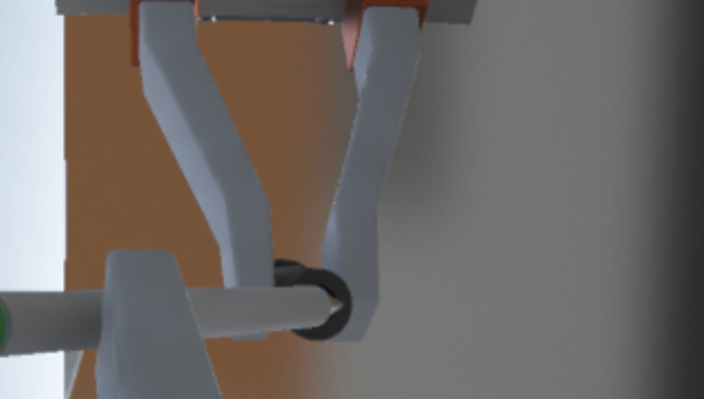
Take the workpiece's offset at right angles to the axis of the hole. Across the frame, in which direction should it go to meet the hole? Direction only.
left
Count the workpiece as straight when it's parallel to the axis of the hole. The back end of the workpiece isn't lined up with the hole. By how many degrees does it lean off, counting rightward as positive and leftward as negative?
-33°
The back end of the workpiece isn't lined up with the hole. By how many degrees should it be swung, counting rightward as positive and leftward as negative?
+33°
